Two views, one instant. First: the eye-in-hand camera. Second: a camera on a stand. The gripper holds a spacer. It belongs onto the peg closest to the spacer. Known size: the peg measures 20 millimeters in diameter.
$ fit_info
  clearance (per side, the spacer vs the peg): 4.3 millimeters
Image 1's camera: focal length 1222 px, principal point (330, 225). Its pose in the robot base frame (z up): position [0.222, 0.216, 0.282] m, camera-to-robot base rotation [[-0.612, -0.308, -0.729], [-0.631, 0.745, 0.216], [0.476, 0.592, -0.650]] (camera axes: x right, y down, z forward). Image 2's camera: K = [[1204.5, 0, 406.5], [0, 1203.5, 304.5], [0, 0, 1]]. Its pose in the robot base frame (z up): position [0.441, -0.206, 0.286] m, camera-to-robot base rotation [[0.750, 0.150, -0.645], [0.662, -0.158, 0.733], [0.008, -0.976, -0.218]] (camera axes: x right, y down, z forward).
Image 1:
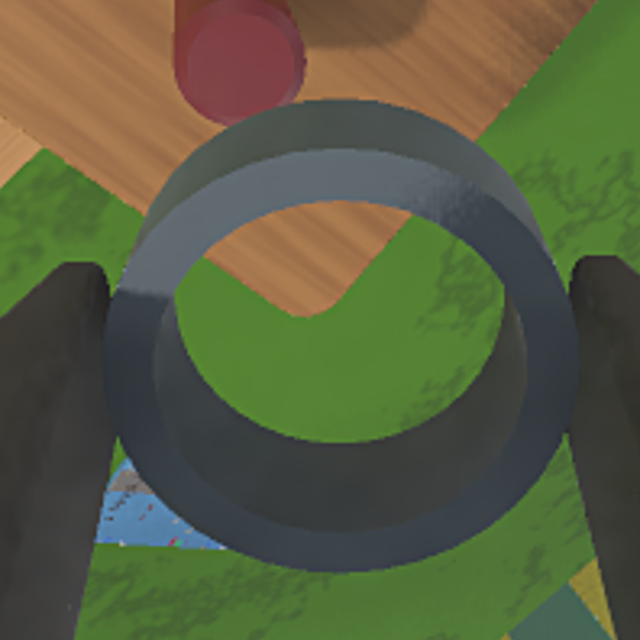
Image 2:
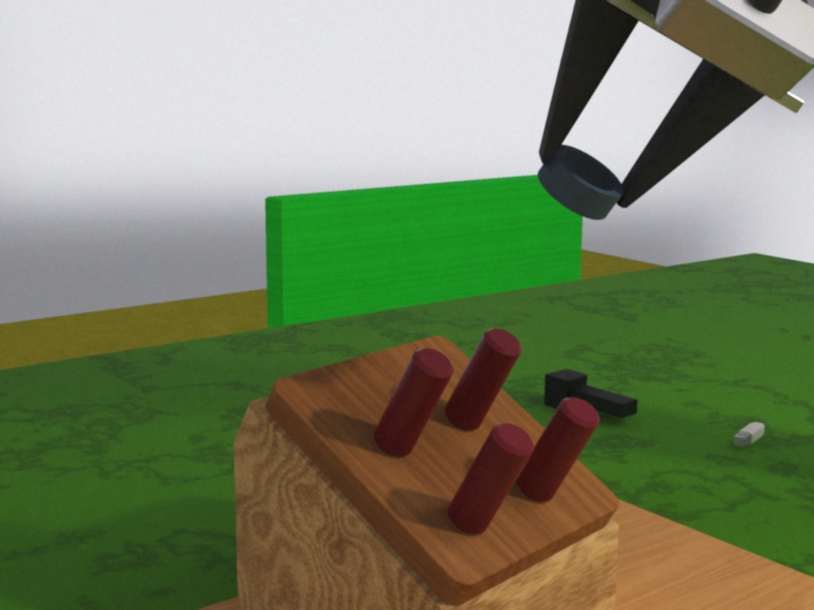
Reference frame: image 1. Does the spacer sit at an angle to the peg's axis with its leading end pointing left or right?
right
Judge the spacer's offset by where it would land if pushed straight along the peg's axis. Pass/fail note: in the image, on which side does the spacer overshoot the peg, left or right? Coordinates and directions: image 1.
Right
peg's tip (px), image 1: (240, 66)
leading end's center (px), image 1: (339, 300)
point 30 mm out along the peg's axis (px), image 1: (252, 125)
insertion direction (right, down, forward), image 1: [-0.12, -0.37, 0.92]
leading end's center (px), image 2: (572, 193)
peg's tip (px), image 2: (504, 339)
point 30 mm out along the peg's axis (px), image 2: (531, 290)
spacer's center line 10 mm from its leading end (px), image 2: (584, 176)
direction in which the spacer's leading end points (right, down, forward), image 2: [-0.48, 0.73, 0.49]
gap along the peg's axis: 82.5 mm
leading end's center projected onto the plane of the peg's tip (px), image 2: (495, 335)
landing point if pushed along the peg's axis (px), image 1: (272, 66)
